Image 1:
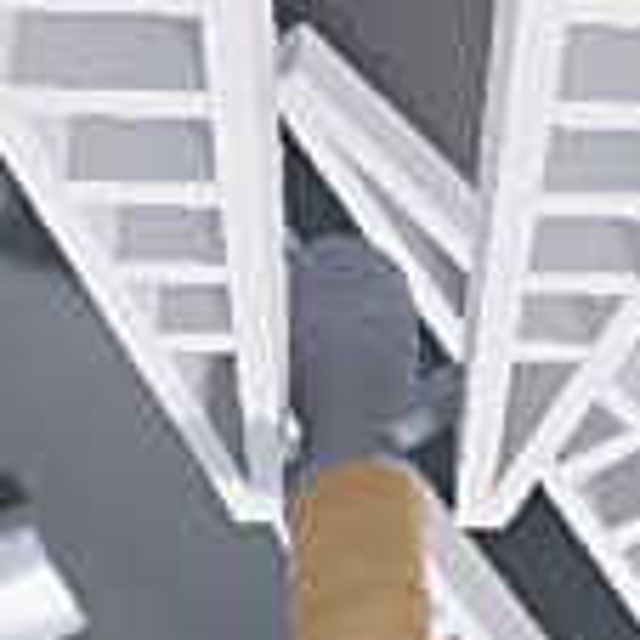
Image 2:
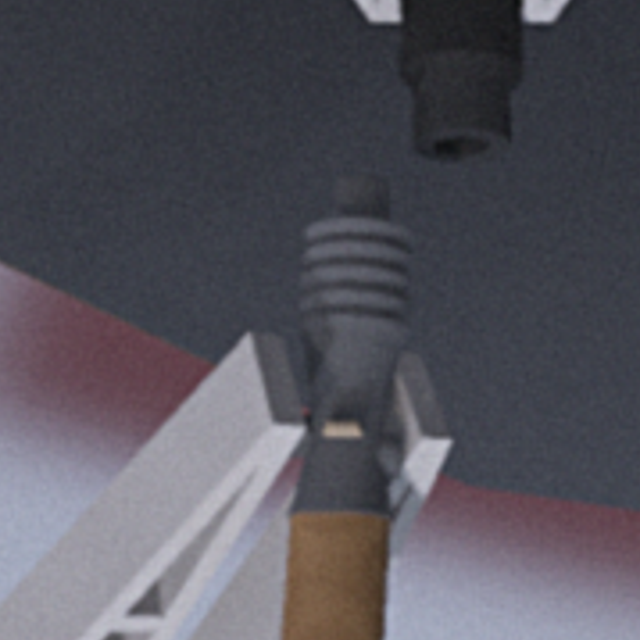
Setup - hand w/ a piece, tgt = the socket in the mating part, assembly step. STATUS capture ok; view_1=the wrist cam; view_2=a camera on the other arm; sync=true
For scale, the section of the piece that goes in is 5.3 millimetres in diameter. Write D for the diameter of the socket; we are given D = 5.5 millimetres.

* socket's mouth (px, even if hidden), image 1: (193, 226)
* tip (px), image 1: (339, 264)
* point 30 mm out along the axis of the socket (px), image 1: (166, 458)
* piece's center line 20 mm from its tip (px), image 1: (348, 419)
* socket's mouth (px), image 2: (461, 146)
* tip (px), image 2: (363, 184)
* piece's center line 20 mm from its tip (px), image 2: (348, 398)
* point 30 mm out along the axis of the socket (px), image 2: (461, 457)
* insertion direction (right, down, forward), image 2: [0.00, -0.90, 0.43]
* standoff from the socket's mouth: 6.0 mm
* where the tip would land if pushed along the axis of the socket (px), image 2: (365, 125)
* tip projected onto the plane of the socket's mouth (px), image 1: (339, 223)

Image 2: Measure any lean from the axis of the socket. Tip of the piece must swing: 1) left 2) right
1

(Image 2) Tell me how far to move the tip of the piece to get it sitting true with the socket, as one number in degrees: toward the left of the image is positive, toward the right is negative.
1.9°

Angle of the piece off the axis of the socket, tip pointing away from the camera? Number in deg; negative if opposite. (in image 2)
1.2

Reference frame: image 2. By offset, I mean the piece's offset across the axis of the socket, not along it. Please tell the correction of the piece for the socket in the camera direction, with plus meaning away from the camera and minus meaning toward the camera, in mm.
+5.5 mm

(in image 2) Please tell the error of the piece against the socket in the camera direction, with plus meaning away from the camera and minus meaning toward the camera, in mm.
-5.5 mm

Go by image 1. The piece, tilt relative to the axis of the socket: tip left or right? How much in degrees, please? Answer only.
2.3° left

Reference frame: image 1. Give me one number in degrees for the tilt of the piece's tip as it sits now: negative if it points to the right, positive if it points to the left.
+2.3°
